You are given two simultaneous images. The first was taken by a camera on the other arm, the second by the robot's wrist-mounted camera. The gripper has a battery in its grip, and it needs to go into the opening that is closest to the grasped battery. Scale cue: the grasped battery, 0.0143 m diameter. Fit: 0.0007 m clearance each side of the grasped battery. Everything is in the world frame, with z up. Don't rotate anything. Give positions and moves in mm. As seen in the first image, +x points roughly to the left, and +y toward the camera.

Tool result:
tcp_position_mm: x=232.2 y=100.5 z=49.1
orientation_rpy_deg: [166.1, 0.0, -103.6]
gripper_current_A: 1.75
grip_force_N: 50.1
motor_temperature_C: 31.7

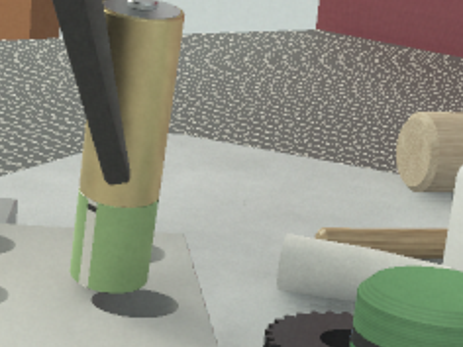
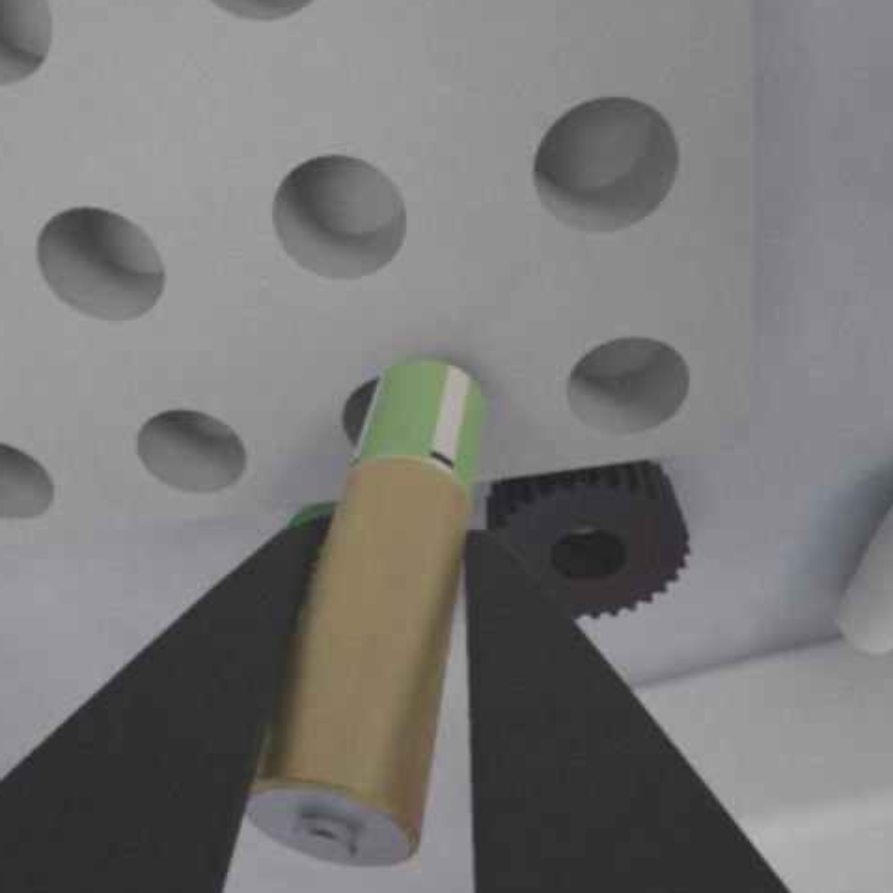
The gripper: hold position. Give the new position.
x=232.2 y=100.5 z=49.1
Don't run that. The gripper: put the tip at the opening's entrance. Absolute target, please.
x=227.6 y=106.0 z=46.2
